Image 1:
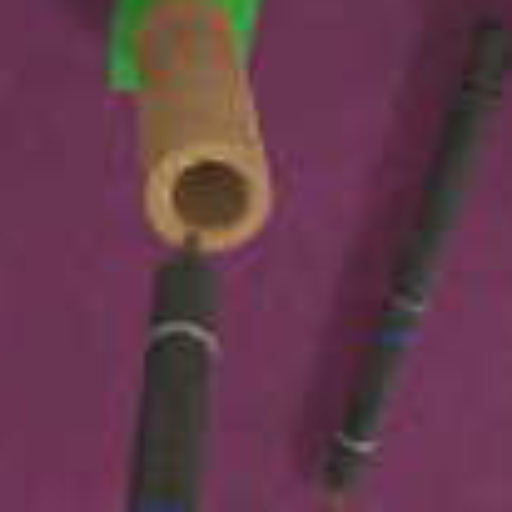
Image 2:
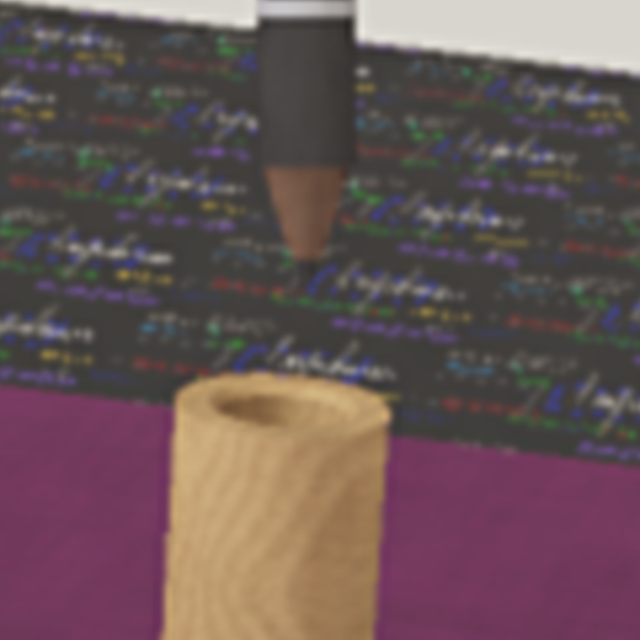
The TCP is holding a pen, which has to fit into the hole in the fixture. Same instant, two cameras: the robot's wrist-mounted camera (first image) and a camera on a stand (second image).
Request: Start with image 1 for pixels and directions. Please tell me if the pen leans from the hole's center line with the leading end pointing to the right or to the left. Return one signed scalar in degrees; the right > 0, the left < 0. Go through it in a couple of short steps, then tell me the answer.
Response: Leading end at (192, 232)
30 mm back along its center line: (176, 386)
If it were straight, that would be at (208, 365)
The difference has a component of 34.4 px to the left
At about 8.29 px/mm, that's 34.4 / 8.29 = 4.1 mm
Its tail end leans asin(4.1 / 30) = 8° that way, so its leading end points to the right
Answer: +8
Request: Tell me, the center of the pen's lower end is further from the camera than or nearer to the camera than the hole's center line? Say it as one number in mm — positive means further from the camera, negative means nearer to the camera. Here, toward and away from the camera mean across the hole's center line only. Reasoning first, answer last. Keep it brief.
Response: Image 1: leading end at (192, 232), hole at (208, 198)
Image 2: leading end at (306, 288), hole at (282, 405)
Let g be the gap along the axis, d the offset away from image 1's camera, and s the offset to the right in image 1
s ≈ -2.9 mm
In image 1 it looks 4.3 mm out along the axis: 0.51 g + 0.86 d + 0.01 s = 4.3
In image 2 it looks 10.0 mm out along the axis: 0.96 g + 0.07 d - 0.28 s = 10.0
Solving: g = 9.6 mm, d = -0.7 mm
Answer: -0.7
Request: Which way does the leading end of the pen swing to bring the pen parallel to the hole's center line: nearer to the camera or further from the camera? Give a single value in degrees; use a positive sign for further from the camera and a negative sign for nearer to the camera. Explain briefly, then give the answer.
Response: If it were straight, the pen would be seen about 32° from end-on
It's seen about 38° from end-on
Its tail end leans 38 - 32 = 6° further from the camera, so its leading end points nearer to the camera
Answer: +6
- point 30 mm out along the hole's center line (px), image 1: (226, 320)
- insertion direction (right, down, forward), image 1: [-0.01, -0.60, 0.80]
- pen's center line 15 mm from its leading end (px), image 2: (306, 112)
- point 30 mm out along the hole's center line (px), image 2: (303, 61)
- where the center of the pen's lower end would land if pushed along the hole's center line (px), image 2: (299, 397)
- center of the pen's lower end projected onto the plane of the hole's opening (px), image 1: (187, 196)
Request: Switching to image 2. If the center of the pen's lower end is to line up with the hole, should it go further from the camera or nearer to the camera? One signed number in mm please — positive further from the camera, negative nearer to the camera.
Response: -2.7
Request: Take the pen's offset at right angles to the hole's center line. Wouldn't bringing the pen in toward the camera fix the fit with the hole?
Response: Yes
